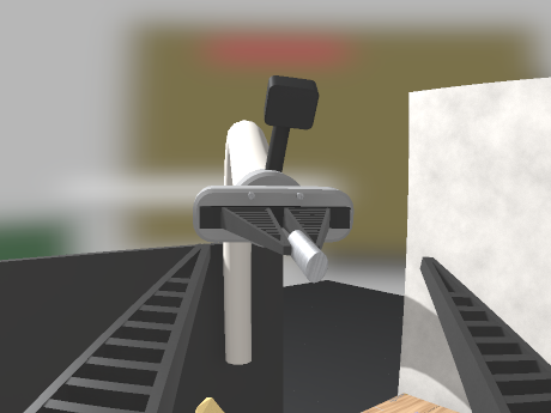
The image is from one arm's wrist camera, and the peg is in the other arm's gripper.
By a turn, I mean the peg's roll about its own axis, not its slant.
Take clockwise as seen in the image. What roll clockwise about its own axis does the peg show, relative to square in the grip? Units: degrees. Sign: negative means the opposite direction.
13.9

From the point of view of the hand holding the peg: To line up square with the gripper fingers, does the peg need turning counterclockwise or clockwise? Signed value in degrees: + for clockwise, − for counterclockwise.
13.9

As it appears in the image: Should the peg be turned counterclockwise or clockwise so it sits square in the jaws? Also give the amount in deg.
Counterclockwise, 13.9°

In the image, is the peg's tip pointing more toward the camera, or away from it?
Toward
